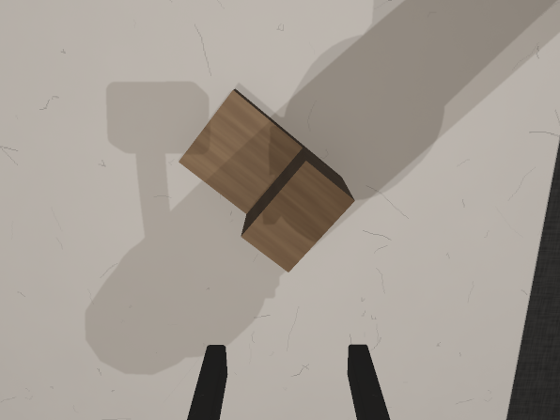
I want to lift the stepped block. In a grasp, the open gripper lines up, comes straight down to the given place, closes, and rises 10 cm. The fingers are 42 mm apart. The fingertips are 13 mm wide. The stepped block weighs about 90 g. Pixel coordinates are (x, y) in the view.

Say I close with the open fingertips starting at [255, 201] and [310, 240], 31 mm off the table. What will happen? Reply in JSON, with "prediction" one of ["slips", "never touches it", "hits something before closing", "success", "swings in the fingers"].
{"prediction": "success"}
